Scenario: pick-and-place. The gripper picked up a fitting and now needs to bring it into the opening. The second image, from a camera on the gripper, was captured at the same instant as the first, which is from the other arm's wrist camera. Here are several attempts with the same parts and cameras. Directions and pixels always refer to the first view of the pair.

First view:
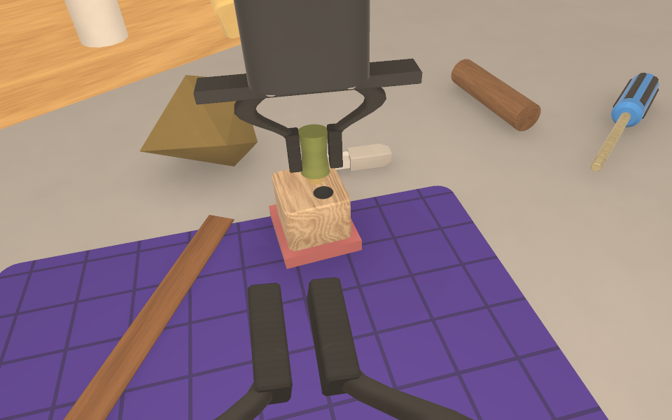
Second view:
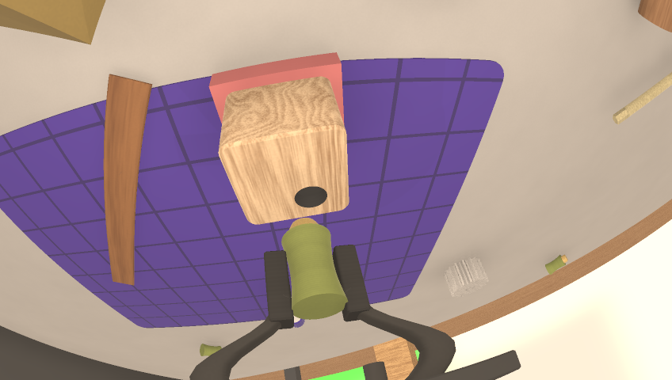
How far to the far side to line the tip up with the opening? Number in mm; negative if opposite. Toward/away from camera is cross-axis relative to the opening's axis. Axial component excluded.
+2
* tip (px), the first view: (315, 180)
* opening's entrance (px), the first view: (323, 192)

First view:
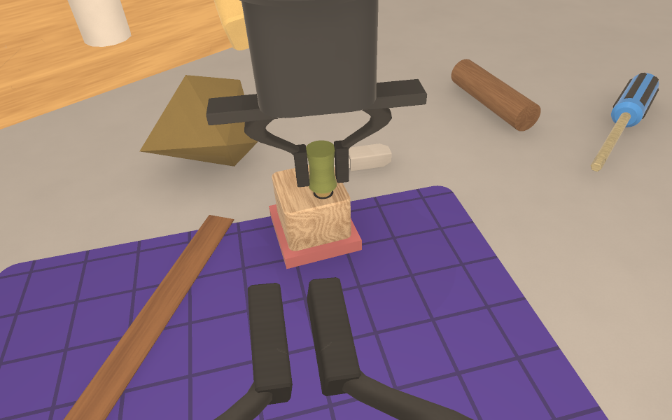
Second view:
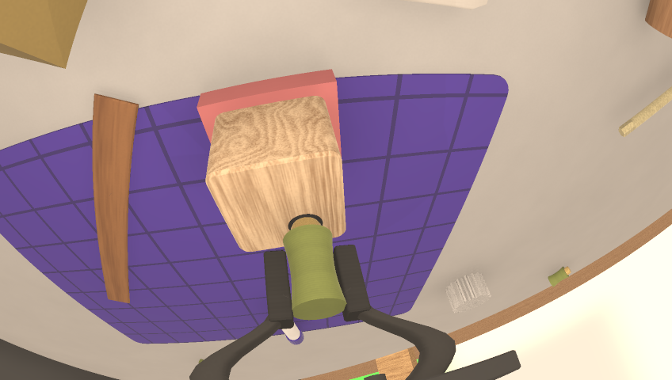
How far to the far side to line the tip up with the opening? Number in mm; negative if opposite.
0
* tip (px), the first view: (323, 192)
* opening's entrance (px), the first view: (323, 192)
